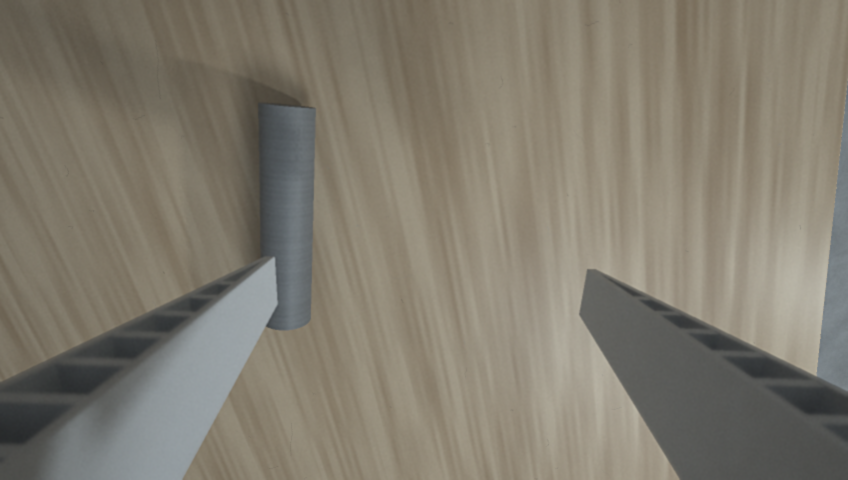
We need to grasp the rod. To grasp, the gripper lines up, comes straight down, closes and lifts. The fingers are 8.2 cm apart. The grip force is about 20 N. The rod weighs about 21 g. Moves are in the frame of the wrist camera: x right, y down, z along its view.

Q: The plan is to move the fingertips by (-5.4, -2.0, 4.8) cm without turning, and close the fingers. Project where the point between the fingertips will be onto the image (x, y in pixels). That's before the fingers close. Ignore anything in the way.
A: (287, 218)

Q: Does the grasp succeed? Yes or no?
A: Yes

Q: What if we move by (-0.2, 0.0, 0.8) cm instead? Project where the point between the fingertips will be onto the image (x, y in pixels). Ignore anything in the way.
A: (424, 283)

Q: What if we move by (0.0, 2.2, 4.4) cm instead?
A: (429, 332)

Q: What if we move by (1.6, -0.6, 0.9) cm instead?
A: (487, 263)

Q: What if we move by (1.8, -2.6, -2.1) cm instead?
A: (515, 179)

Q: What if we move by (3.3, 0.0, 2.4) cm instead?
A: (531, 279)
